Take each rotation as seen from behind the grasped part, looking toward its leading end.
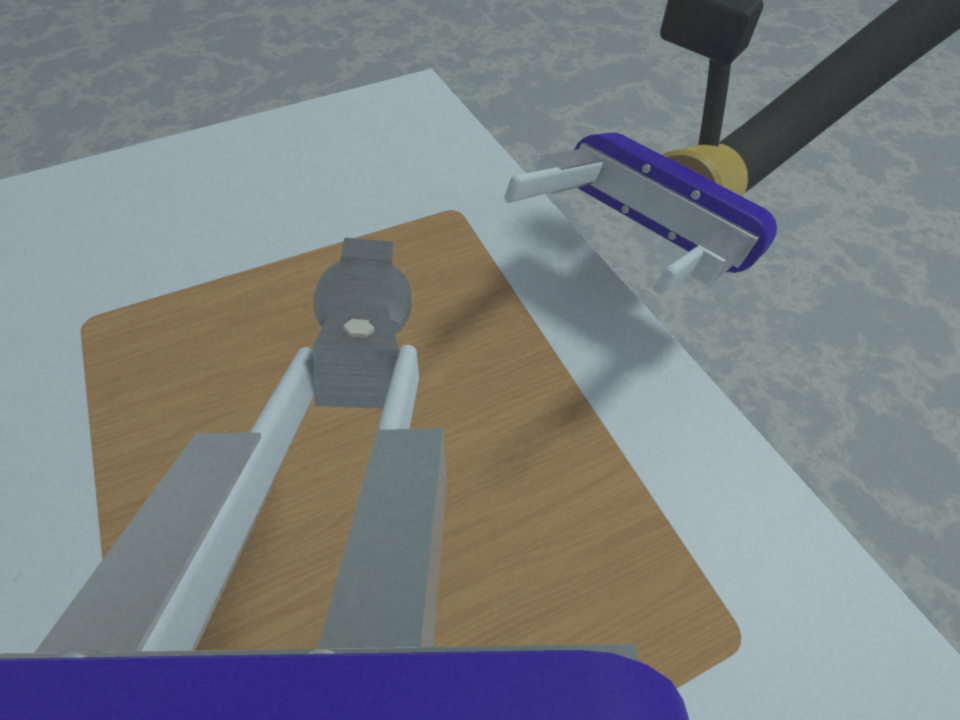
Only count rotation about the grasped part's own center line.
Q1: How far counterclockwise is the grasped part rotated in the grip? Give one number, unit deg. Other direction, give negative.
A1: -10
